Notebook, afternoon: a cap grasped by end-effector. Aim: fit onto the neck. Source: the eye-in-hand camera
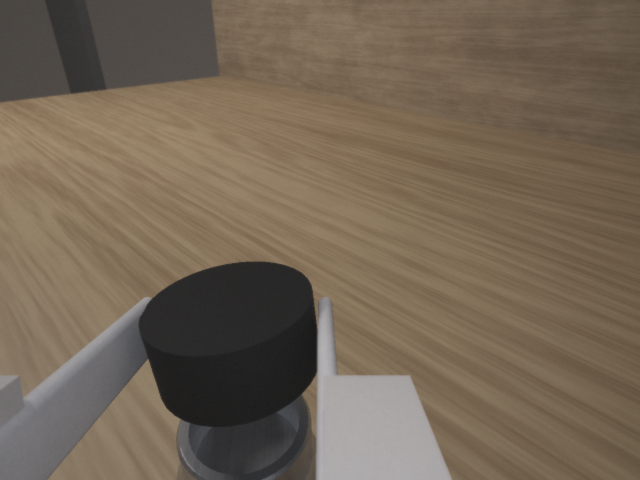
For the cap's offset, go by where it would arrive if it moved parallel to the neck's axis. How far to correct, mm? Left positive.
1.3 mm
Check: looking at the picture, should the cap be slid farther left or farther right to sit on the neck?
Farther left
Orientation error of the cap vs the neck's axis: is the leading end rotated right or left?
Right
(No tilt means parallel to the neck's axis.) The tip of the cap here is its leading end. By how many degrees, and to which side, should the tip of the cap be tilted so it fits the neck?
4° to the left
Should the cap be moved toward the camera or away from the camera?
toward the camera
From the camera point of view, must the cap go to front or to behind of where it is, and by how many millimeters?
To front, 5.2 mm
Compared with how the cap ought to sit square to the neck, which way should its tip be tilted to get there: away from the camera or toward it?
Away from the camera
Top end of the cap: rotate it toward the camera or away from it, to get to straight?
Toward
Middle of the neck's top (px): [244, 421]
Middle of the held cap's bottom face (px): [241, 363]
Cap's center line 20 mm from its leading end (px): [229, 305]
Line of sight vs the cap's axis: 52°
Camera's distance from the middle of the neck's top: 14.1 cm
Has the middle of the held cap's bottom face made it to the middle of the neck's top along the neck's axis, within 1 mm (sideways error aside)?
No
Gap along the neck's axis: 18.6 mm
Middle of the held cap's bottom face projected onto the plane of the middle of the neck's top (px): [247, 406]
